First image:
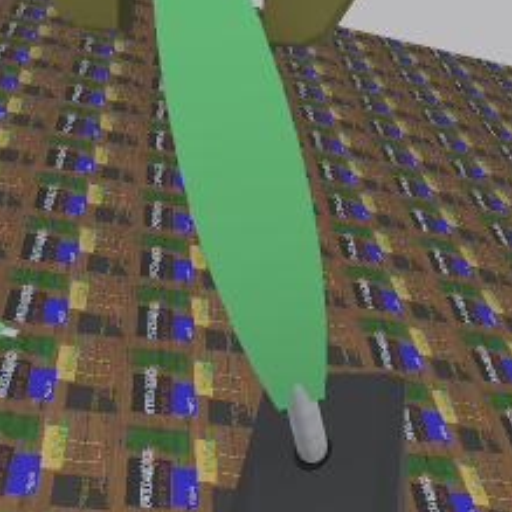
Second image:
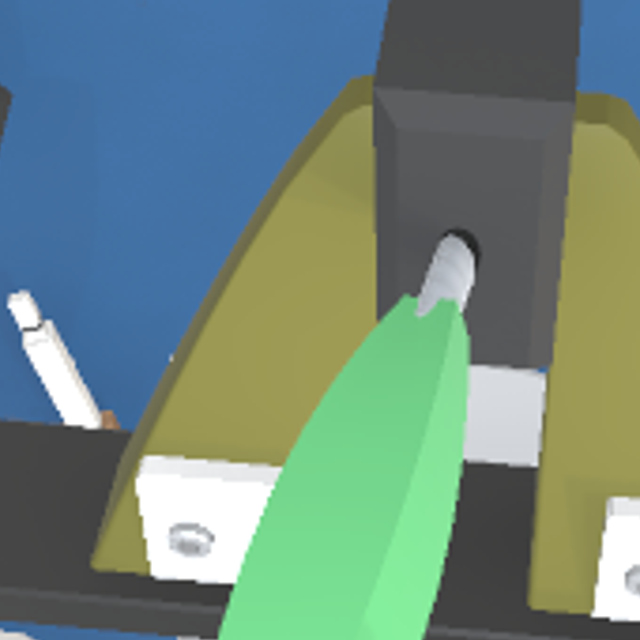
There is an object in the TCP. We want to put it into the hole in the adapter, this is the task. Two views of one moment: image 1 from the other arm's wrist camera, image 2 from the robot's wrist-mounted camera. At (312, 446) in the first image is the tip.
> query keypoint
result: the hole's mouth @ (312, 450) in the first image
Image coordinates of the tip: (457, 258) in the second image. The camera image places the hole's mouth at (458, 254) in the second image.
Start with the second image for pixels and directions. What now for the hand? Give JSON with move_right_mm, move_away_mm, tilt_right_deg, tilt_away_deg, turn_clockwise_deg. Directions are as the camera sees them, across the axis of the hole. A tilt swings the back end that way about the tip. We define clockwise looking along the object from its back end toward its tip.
{"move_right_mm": 0.0, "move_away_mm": 0.0, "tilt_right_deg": 10, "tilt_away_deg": 0, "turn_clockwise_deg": 14}
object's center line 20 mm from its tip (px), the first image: (257, 225)
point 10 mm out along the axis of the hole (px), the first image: (308, 344)
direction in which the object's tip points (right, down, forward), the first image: [0.16, 0.91, 0.37]
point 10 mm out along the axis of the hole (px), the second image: (443, 374)
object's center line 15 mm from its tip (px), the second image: (393, 436)
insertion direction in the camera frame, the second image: [0.08, -0.66, 0.75]
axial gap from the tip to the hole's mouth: 0.4 mm
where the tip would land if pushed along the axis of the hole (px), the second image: (458, 254)
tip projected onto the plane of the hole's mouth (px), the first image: (312, 450)
